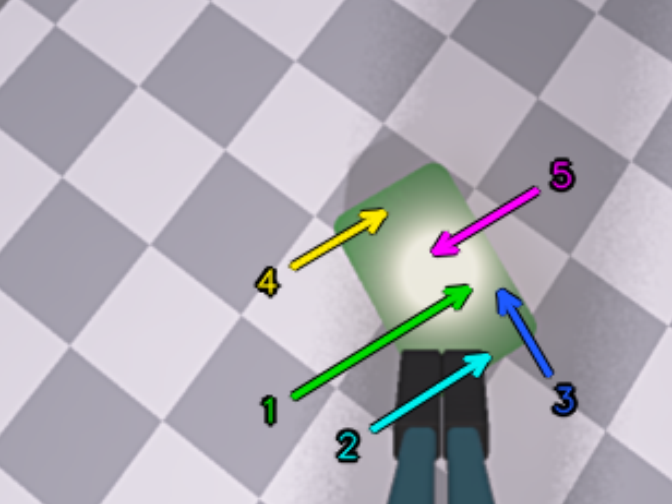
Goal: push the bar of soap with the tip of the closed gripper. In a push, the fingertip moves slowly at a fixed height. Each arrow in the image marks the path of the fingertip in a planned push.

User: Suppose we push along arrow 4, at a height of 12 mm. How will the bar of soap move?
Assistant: It slides, and turns clockwise by about 25° (seen from above).
